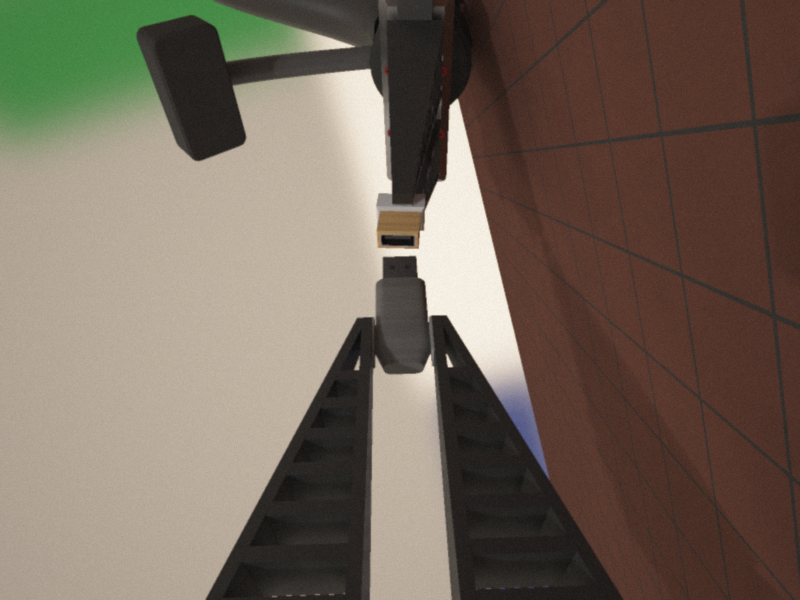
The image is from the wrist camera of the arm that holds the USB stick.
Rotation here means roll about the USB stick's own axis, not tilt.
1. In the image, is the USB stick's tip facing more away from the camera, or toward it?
Away
